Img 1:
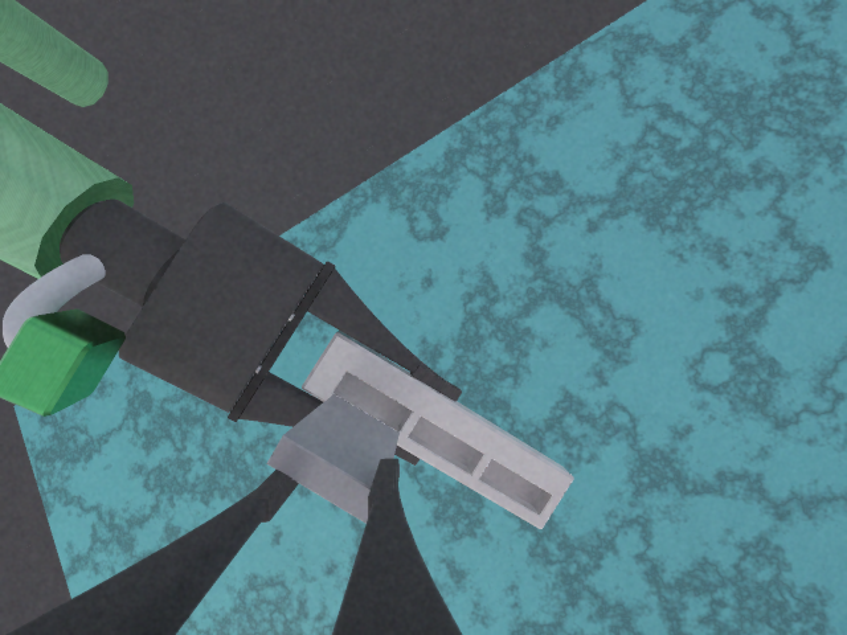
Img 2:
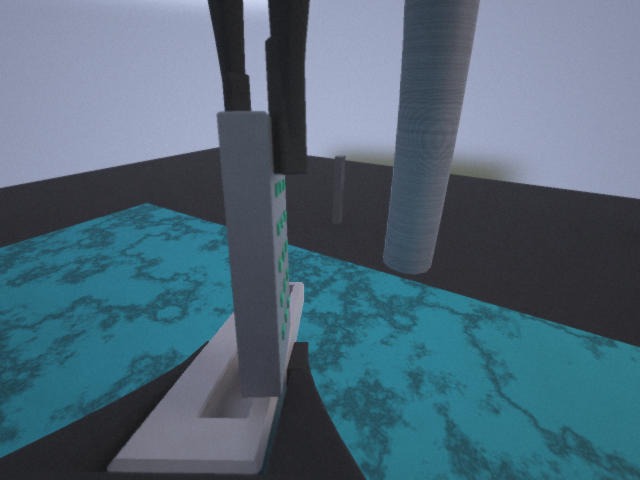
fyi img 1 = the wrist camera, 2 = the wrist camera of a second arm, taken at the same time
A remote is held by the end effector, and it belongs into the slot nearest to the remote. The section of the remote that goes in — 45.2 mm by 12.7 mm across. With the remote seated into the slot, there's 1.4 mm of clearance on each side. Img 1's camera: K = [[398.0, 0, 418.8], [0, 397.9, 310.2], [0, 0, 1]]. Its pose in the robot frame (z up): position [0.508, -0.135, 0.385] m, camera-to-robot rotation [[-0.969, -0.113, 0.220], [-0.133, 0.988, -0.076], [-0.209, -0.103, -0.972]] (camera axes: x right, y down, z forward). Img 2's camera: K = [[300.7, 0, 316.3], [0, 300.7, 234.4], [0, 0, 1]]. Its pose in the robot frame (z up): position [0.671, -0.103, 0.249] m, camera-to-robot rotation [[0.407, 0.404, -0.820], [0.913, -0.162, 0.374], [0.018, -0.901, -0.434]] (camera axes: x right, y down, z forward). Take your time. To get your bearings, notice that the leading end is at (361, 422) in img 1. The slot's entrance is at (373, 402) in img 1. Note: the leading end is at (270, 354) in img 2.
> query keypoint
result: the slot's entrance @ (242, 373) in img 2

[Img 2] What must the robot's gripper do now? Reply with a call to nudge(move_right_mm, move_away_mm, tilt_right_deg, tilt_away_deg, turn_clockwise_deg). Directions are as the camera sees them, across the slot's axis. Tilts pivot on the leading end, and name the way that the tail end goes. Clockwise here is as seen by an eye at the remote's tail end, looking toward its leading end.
nudge(-11.1, 3.3, 2, 7, 2)
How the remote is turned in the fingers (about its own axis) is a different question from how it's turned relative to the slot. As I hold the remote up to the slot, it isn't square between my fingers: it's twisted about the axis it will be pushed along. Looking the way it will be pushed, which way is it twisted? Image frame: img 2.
Clockwise
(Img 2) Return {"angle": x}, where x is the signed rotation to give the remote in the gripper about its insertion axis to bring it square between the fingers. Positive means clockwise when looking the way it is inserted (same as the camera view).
{"angle": -32}
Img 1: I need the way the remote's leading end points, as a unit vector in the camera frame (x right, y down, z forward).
[0.02, 0.02, 1.00]
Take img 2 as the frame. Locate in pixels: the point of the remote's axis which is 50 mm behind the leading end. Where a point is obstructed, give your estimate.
(263, 230)
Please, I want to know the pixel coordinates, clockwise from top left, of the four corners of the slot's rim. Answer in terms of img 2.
(239, 344), (272, 345), (246, 416), (198, 415)
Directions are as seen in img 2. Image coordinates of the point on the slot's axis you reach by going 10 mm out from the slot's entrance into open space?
(241, 349)
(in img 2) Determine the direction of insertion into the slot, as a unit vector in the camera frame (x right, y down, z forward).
[0.00, 0.99, 0.11]
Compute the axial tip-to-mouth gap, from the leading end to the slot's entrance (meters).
0.008 m
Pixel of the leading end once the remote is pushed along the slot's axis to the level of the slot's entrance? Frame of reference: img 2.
(271, 374)
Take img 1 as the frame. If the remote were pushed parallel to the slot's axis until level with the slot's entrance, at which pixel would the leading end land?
(362, 417)
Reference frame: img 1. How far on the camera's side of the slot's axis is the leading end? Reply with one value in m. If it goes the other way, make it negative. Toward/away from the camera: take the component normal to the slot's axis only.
-0.010
